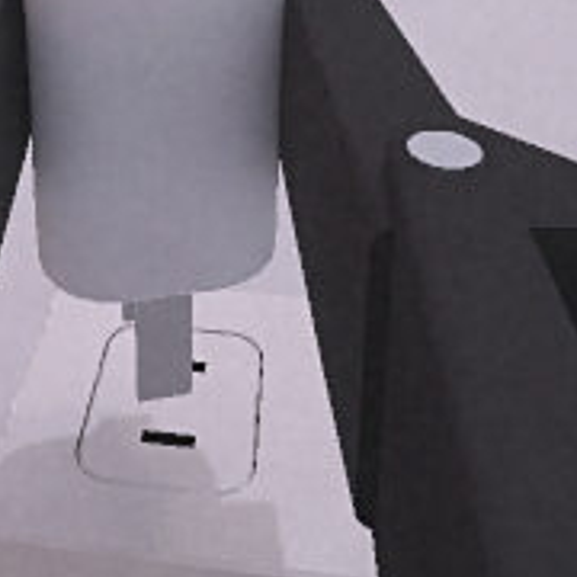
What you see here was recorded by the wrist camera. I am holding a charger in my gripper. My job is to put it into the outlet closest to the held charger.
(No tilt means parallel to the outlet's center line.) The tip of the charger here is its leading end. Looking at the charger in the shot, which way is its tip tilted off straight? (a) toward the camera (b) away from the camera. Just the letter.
b

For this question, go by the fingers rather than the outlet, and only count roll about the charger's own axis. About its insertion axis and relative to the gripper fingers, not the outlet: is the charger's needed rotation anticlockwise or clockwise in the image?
clockwise

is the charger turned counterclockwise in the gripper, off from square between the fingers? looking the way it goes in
yes

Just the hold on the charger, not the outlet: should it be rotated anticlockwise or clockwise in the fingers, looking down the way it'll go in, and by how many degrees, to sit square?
Clockwise, 10°

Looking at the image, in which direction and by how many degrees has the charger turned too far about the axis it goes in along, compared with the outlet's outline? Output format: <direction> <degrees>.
counterclockwise 18

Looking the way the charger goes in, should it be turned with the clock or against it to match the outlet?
With it

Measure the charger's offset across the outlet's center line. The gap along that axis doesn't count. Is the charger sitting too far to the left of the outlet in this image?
Yes

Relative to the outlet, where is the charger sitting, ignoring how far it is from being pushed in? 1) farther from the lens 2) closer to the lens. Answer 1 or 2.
2

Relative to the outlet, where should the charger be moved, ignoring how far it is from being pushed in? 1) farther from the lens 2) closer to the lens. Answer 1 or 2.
1
